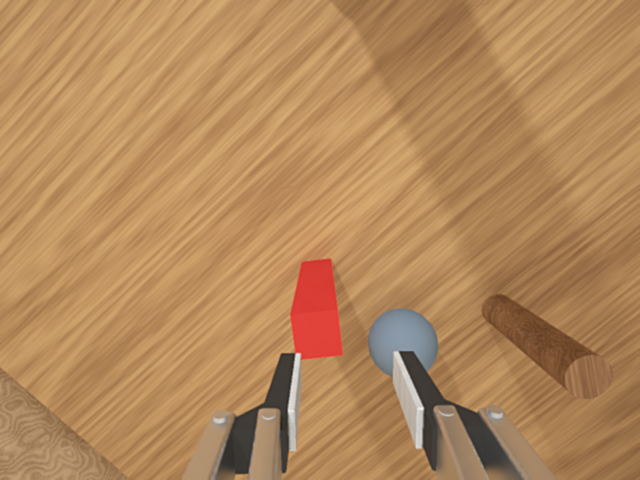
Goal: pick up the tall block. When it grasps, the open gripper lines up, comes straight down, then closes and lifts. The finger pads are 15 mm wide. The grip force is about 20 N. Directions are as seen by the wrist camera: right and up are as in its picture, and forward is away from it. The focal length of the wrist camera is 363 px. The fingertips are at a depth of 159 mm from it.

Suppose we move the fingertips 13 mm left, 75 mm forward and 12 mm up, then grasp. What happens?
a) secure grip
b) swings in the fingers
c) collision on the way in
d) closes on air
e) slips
a

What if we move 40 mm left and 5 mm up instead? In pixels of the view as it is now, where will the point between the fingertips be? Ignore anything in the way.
[255, 357]

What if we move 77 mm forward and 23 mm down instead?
[338, 362]
